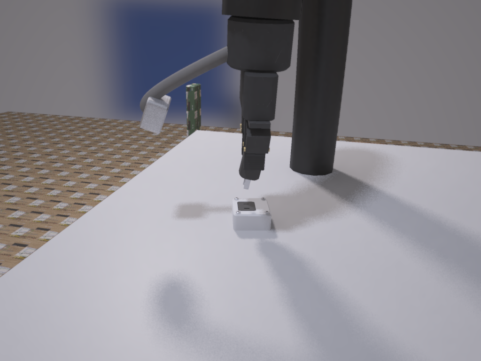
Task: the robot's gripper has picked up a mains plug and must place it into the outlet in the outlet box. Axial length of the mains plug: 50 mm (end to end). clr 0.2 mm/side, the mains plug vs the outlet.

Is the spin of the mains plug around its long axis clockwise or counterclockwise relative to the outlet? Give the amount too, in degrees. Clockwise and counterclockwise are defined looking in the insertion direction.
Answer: Can't tell exactly from this view: probably between 22° clockwise and 19° counterclockwise. A closer look or another angle would help.
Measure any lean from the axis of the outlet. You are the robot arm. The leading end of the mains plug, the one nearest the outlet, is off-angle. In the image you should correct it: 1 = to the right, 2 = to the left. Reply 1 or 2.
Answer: 1
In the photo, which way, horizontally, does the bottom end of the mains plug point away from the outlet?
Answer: Left
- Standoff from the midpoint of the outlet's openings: 25.4 mm
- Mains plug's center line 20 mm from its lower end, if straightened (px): (246, 171)
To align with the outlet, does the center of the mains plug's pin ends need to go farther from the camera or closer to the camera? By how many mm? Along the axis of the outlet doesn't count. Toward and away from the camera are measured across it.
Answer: Can't tell exactly from this view: somewhere between 10.0 mm closer and 3.0 mm farther. A closer look or another angle would help.
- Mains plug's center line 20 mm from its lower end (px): (249, 172)
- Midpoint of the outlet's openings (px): (246, 206)
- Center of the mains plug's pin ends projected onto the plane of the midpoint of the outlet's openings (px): (244, 205)
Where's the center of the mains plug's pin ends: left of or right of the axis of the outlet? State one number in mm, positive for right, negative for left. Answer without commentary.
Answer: -2.1
